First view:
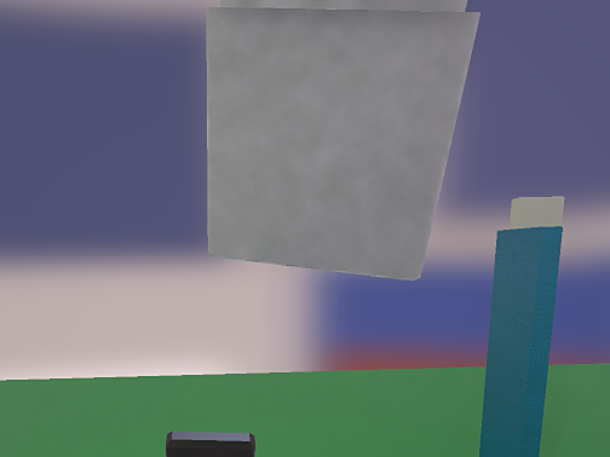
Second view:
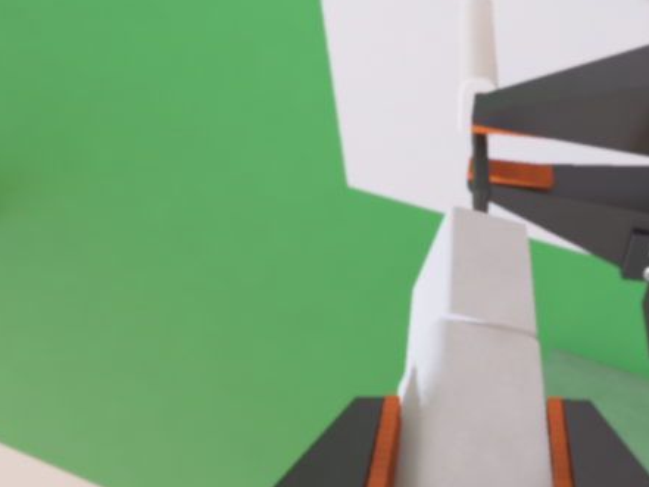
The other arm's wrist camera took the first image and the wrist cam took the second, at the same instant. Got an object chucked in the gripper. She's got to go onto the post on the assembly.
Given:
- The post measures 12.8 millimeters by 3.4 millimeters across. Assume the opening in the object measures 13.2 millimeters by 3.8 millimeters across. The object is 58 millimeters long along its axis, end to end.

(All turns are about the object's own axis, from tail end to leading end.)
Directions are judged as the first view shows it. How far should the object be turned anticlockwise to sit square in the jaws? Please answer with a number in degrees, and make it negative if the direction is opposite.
+19
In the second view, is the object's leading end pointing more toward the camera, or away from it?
away
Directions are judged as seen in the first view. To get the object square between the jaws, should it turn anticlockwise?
yes
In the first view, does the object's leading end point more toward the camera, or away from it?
away
